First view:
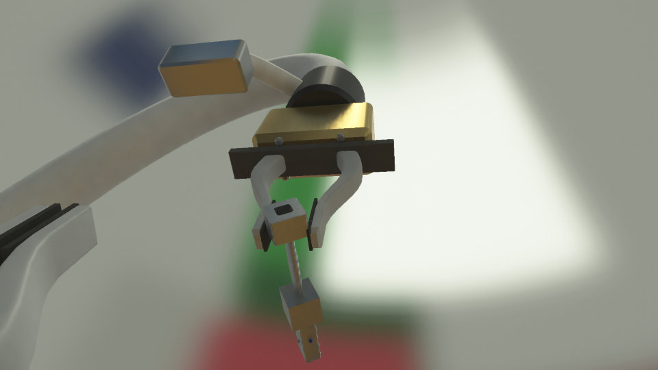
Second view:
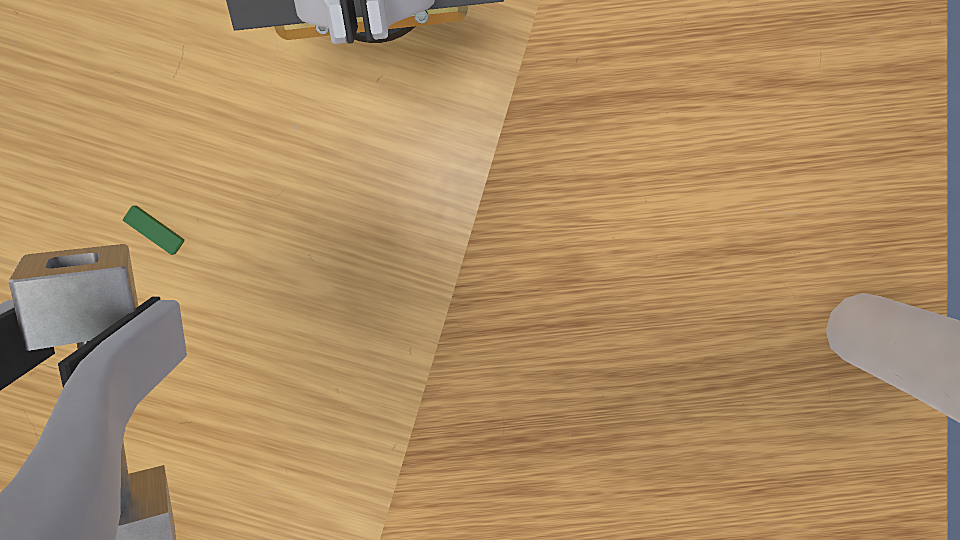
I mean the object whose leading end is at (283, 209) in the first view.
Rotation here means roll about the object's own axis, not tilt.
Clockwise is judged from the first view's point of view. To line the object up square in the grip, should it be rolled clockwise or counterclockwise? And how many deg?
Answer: 27.1° clockwise
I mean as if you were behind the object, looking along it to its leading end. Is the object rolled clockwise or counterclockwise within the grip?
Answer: clockwise
